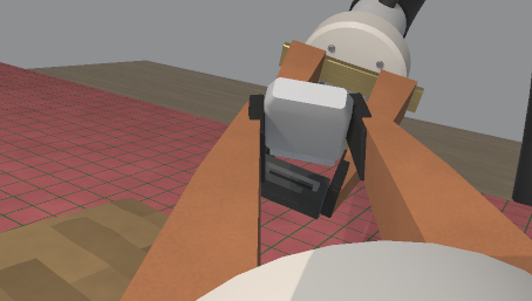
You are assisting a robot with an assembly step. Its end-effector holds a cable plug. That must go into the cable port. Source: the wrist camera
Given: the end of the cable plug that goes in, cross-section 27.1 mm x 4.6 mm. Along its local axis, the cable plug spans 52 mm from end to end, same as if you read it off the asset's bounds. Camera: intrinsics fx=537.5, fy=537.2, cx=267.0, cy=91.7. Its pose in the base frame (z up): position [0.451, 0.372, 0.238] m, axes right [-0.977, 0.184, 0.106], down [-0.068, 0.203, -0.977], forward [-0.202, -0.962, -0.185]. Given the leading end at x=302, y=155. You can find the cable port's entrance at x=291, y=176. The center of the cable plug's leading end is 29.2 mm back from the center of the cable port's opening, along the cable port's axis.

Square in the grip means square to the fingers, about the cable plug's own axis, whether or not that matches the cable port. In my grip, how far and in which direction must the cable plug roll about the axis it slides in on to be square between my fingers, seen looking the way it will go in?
12.7° counterclockwise
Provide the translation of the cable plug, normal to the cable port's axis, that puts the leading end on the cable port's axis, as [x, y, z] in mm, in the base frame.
[3.3, -3.3, 2.3]
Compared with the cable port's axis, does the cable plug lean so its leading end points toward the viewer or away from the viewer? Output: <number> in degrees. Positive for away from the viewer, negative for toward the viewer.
+2.4
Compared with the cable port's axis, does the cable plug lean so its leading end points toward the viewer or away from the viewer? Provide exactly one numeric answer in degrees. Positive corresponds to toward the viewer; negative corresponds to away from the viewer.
-2.4
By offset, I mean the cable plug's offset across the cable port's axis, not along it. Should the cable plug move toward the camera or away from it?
away
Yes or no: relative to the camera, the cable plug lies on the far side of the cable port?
No
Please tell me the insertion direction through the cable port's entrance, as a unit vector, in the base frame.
[-0.21, -0.69, -0.69]
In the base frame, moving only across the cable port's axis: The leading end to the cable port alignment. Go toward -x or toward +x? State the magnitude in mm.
+x, 3.3 mm
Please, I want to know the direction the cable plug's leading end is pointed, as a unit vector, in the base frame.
[-0.22, -0.72, -0.66]
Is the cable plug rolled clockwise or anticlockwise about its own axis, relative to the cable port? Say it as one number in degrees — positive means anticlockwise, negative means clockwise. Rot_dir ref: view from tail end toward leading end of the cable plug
+11.9
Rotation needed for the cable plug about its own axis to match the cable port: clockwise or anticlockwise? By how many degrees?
Clockwise, 11.9°
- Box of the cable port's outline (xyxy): [262, 161, 320, 192]
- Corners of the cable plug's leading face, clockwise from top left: x=271, y=145, x=335, y=156, x=333, y=166, x=269, y=154
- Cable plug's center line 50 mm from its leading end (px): x=309, y=95
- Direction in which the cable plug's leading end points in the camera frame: [0.01, 0.51, 0.86]
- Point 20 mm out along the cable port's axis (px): x=292, y=157
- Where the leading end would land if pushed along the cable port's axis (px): x=298, y=184
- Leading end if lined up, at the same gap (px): x=293, y=147
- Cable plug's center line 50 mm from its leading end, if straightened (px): x=310, y=90
